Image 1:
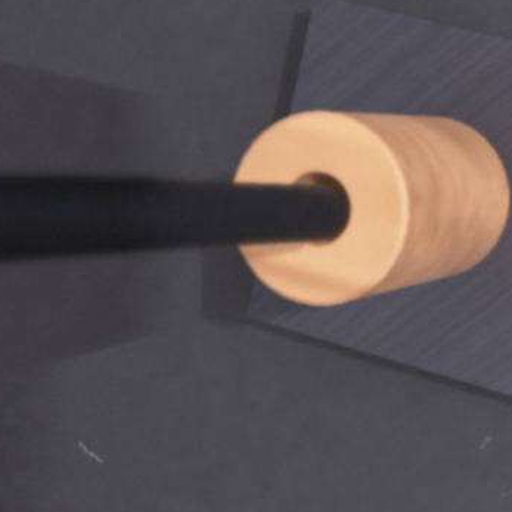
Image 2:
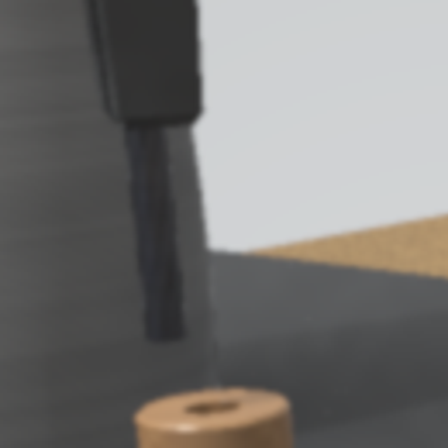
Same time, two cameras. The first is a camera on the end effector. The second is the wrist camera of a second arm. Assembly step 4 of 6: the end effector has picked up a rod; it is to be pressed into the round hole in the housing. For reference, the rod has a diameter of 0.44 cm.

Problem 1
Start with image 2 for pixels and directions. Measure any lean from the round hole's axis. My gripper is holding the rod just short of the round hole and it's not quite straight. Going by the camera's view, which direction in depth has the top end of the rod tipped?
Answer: Toward the camera
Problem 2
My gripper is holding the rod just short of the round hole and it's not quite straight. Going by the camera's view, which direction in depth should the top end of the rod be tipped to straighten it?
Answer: Away from the camera
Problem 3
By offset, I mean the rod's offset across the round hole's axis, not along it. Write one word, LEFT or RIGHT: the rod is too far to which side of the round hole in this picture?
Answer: LEFT
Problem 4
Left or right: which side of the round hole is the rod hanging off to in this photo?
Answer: left
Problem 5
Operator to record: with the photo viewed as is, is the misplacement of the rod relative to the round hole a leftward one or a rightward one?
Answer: Leftward
